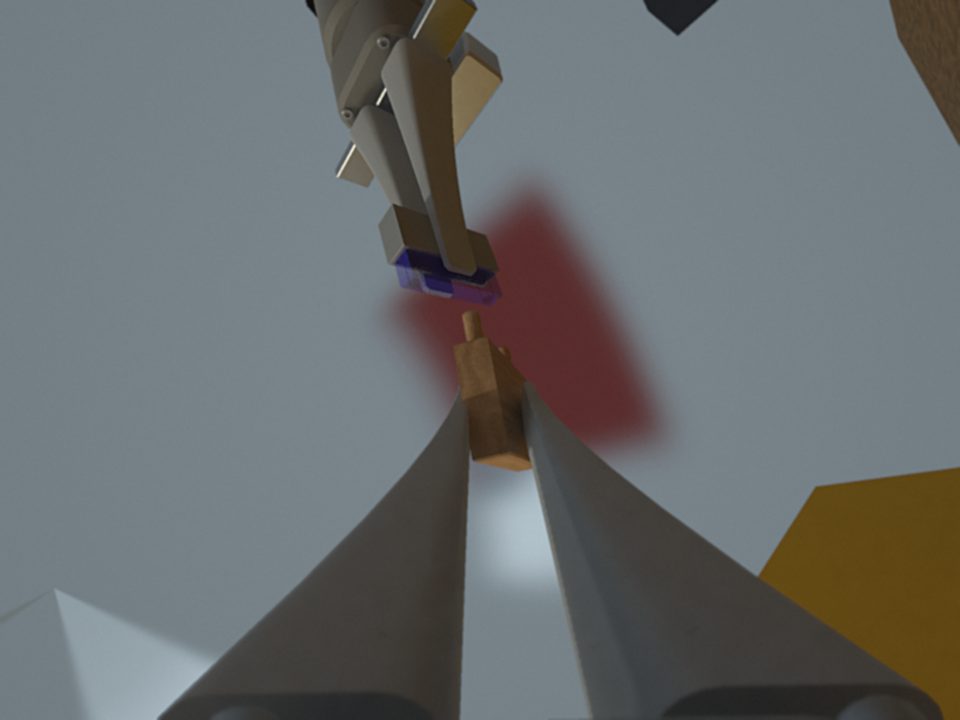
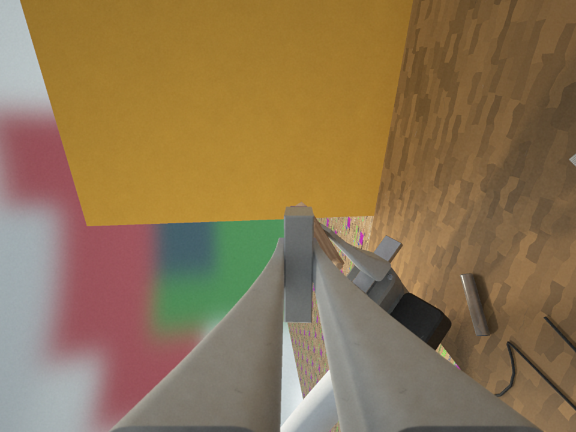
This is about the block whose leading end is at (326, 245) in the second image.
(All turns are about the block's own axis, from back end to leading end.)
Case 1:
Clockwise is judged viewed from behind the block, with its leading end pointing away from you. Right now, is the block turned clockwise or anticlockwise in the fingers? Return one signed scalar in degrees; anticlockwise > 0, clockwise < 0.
17.6
